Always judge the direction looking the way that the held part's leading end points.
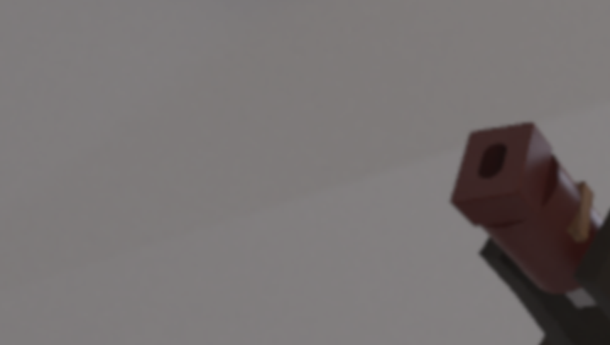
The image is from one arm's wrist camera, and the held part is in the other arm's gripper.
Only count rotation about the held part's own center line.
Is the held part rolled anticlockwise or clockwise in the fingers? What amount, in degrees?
21.8° clockwise
